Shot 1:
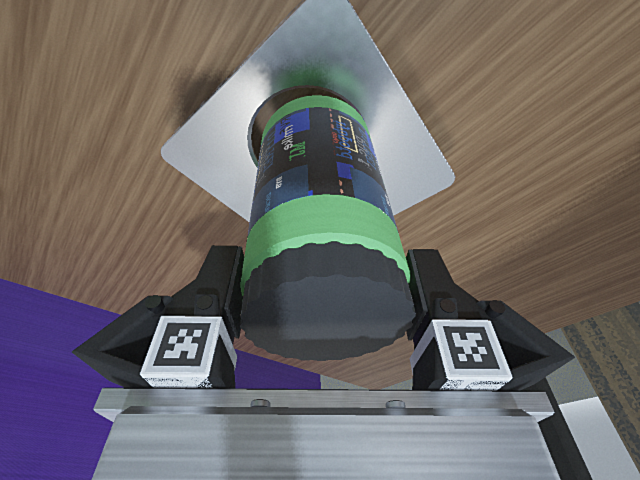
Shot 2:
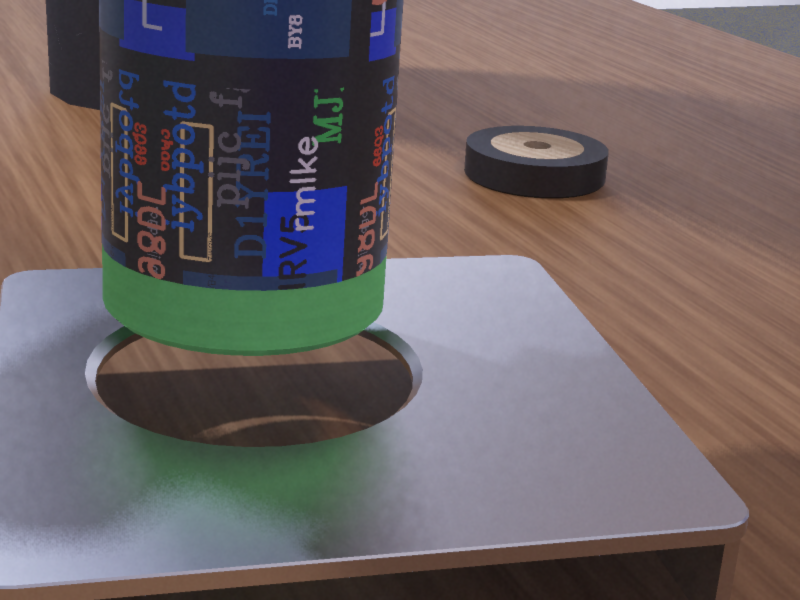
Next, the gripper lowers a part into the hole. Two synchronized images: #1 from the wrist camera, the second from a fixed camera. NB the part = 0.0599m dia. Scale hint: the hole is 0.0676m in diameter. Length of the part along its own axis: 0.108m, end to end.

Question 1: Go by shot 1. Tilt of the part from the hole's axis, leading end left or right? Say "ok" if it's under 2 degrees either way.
left

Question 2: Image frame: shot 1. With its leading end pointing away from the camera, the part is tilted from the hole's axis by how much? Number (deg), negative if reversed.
+0.5

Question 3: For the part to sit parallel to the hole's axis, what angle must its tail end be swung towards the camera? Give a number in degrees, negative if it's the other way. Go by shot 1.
-0.5

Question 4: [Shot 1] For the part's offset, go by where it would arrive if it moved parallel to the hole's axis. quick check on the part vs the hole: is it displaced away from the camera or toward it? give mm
toward the camera, 6 mm

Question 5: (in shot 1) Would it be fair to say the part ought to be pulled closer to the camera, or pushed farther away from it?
pushed
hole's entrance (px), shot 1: (308, 147)
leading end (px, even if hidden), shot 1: (316, 147)
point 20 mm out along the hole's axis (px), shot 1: (307, 166)
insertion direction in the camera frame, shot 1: [0.00, -0.74, 0.67]
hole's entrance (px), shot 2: (256, 365)
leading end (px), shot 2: (244, 305)
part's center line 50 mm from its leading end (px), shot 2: (251, 75)
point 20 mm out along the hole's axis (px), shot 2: (257, 278)
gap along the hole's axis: 11 mm
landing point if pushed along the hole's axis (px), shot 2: (244, 350)
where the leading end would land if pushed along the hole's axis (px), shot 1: (316, 137)
